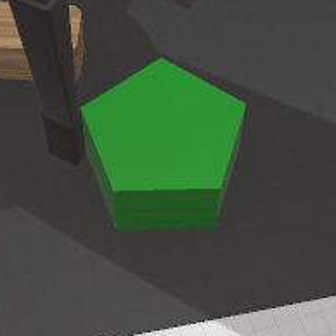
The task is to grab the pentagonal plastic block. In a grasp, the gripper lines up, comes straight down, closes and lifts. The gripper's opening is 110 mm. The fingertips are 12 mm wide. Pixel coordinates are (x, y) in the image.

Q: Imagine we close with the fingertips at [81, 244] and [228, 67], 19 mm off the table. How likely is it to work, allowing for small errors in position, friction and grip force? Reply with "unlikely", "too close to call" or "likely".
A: likely
